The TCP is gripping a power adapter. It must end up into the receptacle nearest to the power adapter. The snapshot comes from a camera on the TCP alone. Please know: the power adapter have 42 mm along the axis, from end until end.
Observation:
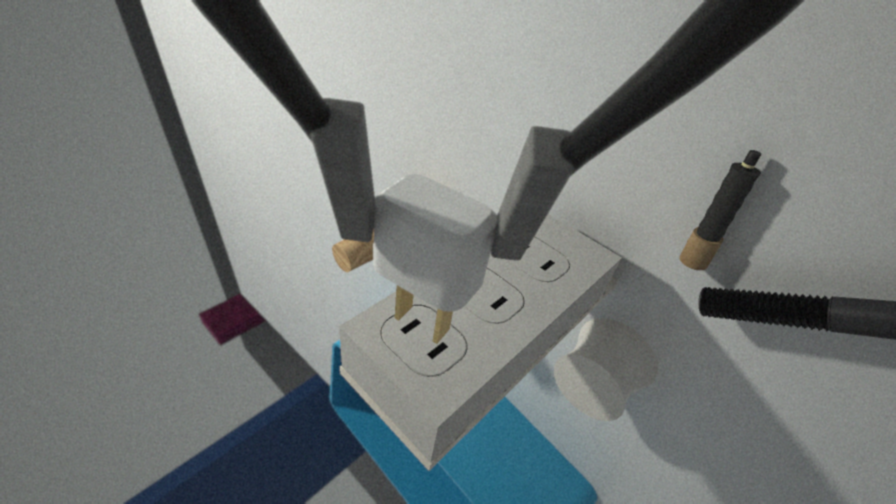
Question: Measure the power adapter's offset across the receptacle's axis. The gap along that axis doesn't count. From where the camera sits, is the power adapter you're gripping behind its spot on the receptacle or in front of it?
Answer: In front
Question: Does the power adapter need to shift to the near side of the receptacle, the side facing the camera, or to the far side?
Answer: far
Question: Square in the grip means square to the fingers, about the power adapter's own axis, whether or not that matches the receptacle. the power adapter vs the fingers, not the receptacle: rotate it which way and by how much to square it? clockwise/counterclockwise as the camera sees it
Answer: counterclockwise, 30°
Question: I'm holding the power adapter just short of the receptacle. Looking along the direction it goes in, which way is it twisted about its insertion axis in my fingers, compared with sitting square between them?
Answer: Clockwise
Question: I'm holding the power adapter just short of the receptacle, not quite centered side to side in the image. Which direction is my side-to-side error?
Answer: Leftward.
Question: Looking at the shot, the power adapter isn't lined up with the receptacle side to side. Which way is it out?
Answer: Left
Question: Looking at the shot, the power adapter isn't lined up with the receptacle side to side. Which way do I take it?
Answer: Right
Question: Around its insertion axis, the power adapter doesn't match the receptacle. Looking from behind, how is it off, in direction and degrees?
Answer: Counter-clockwise by 12°
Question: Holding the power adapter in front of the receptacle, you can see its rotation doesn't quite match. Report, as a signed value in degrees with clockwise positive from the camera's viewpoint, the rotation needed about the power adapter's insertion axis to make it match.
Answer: +12 degrees
